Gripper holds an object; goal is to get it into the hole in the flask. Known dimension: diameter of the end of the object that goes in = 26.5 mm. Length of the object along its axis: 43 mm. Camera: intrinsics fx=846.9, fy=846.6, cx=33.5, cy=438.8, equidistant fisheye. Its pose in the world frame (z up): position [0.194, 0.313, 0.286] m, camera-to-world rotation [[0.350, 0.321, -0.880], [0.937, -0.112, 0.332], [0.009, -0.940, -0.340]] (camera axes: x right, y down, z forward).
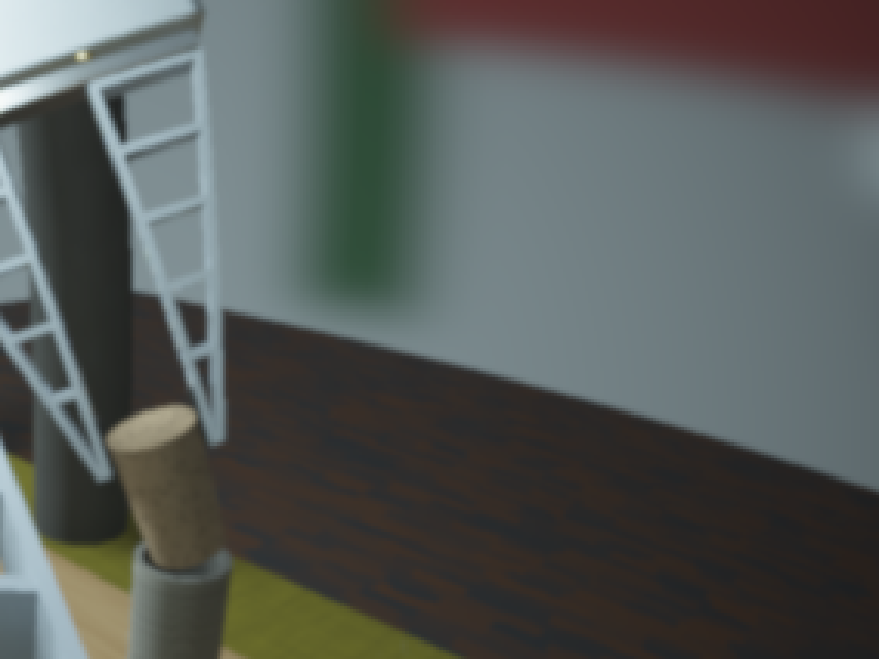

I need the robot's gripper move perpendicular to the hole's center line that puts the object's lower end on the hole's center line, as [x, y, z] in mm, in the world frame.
[-1.6, -0.6, 0.0]

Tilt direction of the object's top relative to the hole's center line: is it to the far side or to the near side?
Near side

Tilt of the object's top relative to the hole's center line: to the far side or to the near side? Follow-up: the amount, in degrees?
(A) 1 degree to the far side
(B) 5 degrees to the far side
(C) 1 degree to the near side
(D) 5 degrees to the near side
D

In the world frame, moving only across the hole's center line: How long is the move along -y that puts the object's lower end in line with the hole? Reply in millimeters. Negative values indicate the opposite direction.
0.6

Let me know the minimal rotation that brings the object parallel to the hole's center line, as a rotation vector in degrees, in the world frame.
[-19, 6, 0]

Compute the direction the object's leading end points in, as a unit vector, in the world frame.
[0.11, 0.33, -0.94]

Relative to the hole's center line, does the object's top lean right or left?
Left

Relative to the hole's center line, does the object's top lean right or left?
Left
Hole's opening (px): (183, 557)
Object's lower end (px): (189, 546)
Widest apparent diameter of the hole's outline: 84 px
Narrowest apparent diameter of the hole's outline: 39 px
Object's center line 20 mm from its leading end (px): (172, 493)
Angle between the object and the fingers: 14 degrees
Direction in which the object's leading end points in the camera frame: [0.34, 0.88, 0.33]
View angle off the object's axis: 60 degrees
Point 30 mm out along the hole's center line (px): (191, 471)
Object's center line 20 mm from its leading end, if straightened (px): (194, 489)
